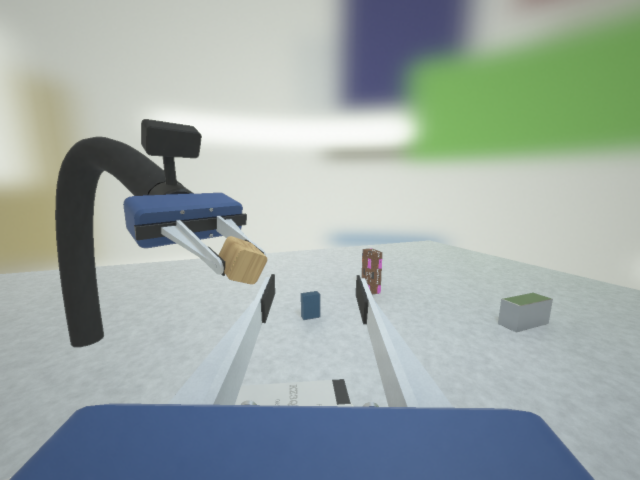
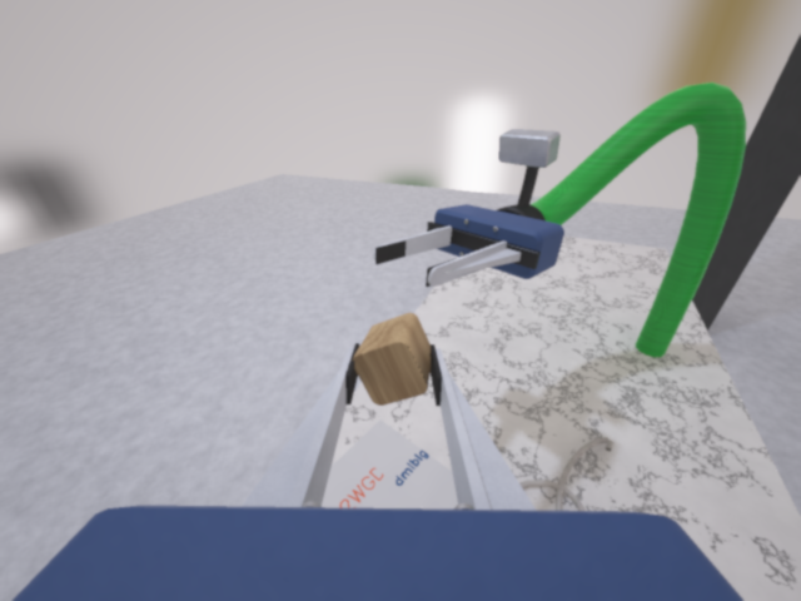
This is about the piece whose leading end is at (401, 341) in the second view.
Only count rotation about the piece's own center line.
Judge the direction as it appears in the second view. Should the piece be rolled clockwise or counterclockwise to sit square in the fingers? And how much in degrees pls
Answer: Clockwise, 25°
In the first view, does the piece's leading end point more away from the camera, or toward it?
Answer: Toward
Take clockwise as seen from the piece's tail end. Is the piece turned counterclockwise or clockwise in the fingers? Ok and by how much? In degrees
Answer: Counterclockwise, 25°
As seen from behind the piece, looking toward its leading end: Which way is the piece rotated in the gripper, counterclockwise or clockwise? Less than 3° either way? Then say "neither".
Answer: Counterclockwise
